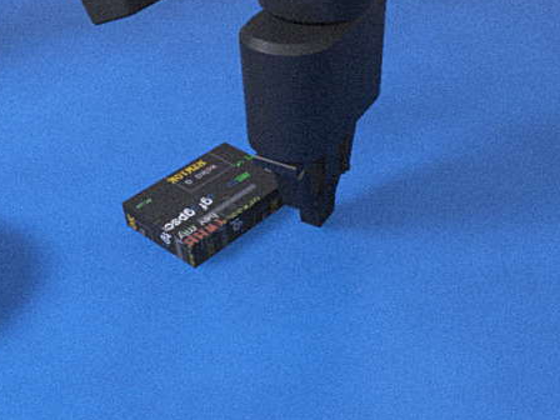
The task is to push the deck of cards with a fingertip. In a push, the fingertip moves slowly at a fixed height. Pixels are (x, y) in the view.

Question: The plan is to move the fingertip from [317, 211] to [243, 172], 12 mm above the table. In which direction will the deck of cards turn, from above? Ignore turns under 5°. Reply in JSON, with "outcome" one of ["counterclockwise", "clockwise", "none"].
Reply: {"outcome": "counterclockwise"}

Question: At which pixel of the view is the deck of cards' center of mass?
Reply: [211, 200]

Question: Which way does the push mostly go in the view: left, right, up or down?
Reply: left
